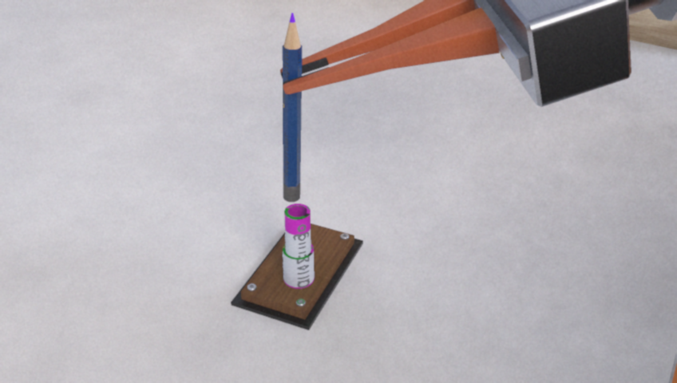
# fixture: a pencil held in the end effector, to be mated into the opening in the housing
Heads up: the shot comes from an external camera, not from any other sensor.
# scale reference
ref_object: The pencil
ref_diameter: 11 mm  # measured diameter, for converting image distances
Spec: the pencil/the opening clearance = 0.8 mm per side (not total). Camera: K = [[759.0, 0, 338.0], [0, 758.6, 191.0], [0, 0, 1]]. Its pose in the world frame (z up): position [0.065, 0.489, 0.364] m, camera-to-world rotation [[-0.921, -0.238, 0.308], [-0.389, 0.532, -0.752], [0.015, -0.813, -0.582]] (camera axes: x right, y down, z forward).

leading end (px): [291, 198]
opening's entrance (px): [297, 211]
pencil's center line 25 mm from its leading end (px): [291, 165]
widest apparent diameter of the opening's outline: 19 px
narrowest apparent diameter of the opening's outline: 12 px
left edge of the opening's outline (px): [287, 211]
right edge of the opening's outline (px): [307, 210]
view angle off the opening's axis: 53 degrees
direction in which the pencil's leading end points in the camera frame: [-0.04, 0.80, 0.60]
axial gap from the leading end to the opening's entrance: 10.8 mm
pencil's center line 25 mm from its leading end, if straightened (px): [290, 165]
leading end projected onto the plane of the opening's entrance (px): [292, 211]
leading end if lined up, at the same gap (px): [297, 197]
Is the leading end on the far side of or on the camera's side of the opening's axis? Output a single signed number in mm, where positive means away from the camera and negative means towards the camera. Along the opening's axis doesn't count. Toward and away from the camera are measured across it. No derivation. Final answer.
-0.4
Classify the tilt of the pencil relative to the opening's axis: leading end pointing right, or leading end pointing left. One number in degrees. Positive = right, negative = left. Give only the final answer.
-1
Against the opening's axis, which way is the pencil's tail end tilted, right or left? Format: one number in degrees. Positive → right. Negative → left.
1
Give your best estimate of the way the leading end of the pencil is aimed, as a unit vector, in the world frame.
[0.03, -0.01, -1.00]
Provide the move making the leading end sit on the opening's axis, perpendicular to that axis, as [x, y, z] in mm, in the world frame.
[-2.9, -1.9, 0.0]
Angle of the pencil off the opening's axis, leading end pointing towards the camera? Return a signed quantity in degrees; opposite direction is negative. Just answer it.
-1
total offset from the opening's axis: 3.5 mm
